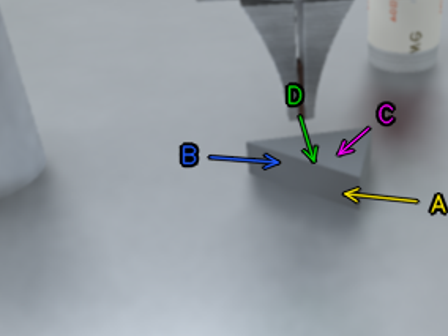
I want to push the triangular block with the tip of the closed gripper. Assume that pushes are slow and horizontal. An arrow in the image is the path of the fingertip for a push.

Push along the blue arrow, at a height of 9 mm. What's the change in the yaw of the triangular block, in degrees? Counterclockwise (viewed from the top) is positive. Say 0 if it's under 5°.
0
